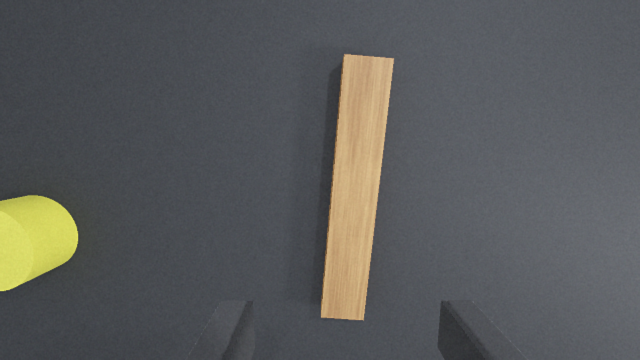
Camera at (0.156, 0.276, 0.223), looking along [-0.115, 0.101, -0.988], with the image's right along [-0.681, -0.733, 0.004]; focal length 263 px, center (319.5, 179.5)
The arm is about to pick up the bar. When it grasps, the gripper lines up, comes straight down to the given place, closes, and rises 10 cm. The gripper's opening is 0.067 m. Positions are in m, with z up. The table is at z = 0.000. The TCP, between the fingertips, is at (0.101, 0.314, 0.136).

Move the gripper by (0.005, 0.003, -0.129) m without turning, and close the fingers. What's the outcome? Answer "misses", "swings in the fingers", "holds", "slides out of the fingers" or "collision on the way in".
collision on the way in

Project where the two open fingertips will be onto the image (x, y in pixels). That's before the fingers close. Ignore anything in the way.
(284, 216) and (363, 216)

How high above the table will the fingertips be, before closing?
0.007 m

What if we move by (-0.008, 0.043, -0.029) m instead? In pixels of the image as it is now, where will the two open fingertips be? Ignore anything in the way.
(217, 347) and (353, 347)

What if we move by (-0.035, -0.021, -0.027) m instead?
(352, 306) and (494, 306)
